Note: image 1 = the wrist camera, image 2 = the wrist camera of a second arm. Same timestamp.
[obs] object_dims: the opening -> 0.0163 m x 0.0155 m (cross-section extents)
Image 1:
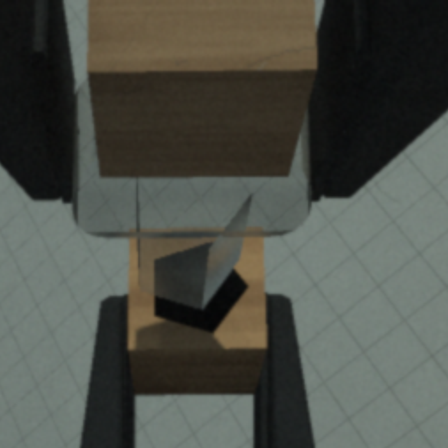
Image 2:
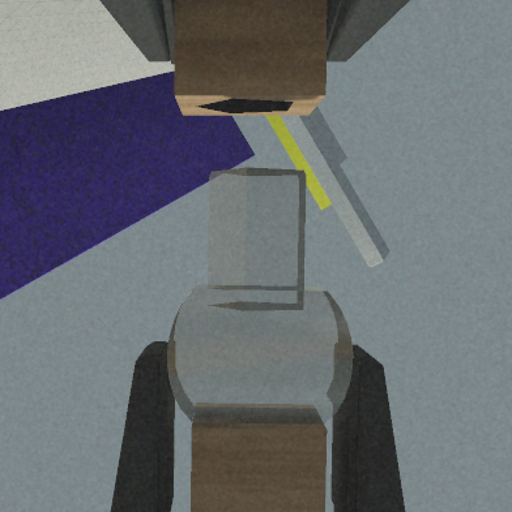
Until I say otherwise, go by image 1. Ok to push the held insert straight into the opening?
Not yet. Tilt the held insert's back end 2.1° away from the camera, pivoting on its tip. Shift the held insert 2.1 mm right and 0.9 mm away from the camera. Then slide it straight in.
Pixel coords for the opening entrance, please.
(196, 287)
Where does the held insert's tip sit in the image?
(184, 262)
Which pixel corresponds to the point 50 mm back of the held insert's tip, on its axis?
(197, 53)
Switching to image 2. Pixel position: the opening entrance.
(247, 106)
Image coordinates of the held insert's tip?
(260, 172)
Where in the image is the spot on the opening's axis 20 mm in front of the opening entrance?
(247, 229)
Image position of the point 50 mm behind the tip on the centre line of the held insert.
(255, 476)
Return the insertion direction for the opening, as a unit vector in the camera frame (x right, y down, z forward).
[0.00, -1.00, -0.07]
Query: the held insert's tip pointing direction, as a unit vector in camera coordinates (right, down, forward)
[0.02, -1.00, -0.03]
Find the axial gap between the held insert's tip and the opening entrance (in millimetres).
10.7 mm
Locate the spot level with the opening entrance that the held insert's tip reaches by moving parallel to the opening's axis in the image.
(261, 105)
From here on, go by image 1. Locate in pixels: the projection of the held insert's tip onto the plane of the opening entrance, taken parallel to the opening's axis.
(183, 291)
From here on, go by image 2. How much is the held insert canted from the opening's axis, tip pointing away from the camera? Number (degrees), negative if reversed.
2.2
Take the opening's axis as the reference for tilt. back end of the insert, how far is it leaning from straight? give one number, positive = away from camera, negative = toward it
-2.2°
